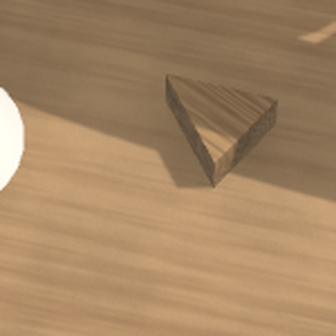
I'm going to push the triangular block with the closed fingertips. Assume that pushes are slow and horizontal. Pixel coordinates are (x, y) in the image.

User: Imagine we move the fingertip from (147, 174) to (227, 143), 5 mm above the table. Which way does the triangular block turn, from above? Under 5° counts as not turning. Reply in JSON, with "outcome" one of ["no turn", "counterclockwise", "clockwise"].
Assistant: {"outcome": "counterclockwise"}
